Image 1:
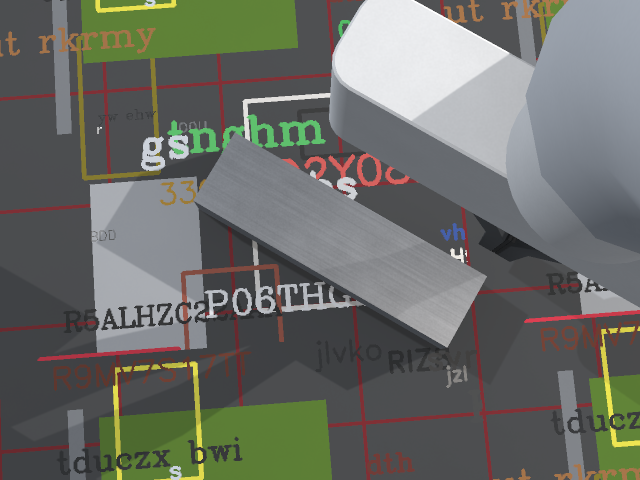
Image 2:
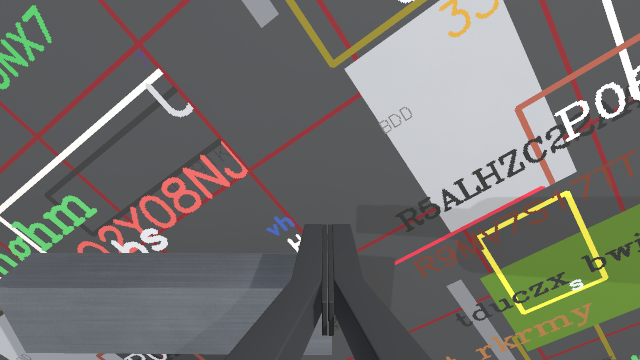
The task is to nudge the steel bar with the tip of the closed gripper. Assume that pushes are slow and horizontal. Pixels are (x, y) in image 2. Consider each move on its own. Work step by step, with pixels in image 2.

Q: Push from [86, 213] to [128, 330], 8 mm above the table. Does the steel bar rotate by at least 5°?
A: Center of mass: [179, 303]
Looking along the push, its line passes 26 mm right of the center of mass.
Pushing on the right turns it counterclockwise.
Answer: Yes

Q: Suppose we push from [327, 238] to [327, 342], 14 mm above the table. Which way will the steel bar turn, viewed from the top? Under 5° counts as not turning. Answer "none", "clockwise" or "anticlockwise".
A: Center of mass: [179, 303]
Looking along the push, its line passes 59 mm left of the center of mass.
Pushing on the left turns it clockwise.
Answer: clockwise

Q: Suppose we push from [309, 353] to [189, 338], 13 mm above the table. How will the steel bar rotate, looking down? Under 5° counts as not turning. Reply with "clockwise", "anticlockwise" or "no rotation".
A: Center of mass: [179, 303]
Looking along the push, its line passes 15 mm left of the center of mass.
The fingertip meets that side 80° from head-on, so it slides along it, and the force ends up near the center of mass.
Answer: no rotation
